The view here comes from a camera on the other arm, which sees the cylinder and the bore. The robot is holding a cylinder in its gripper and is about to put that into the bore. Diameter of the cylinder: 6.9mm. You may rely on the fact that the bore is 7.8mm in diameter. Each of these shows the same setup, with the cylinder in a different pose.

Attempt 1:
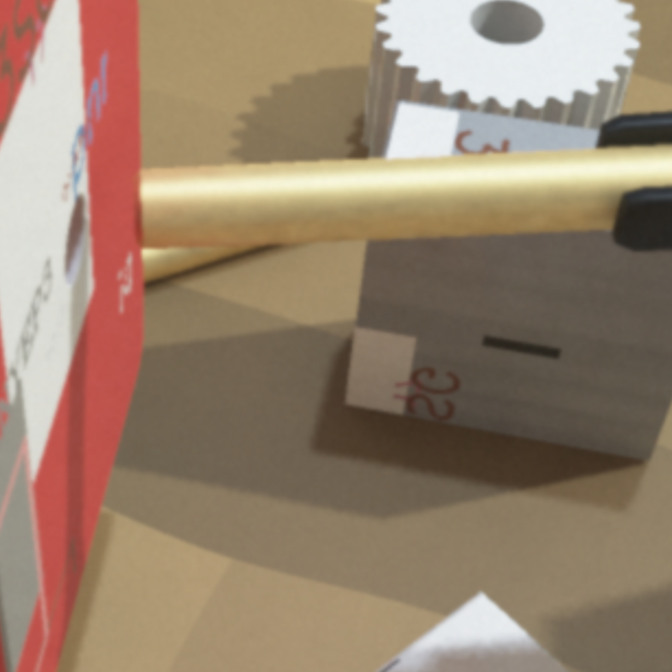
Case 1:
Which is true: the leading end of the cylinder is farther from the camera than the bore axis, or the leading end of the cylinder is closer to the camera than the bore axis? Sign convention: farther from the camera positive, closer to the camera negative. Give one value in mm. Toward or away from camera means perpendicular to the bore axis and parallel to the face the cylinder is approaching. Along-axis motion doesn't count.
1.6
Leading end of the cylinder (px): [134, 210]
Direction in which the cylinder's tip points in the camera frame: [-1.00, 0.04, 0.03]

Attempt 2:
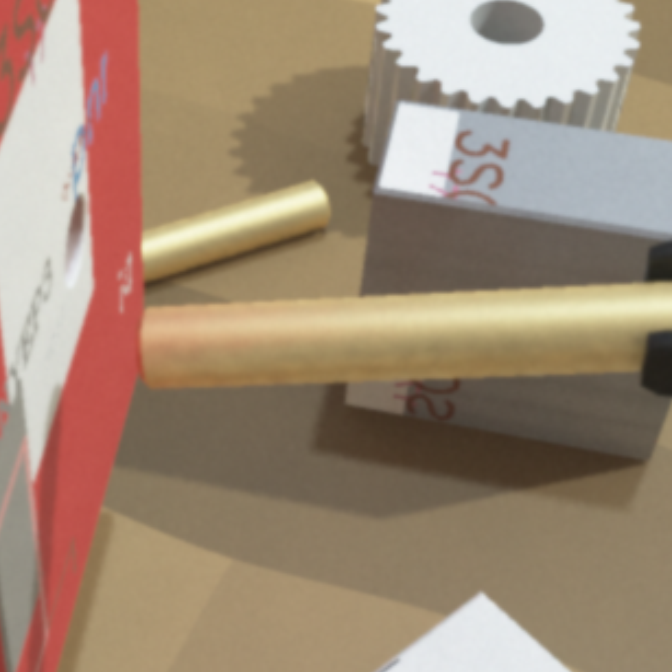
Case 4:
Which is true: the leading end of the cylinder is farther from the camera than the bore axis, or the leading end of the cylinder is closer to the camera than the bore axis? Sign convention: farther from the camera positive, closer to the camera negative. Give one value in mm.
-1.5
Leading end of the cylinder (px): [142, 348]
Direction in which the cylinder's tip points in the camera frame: [-0.97, 0.03, 0.25]
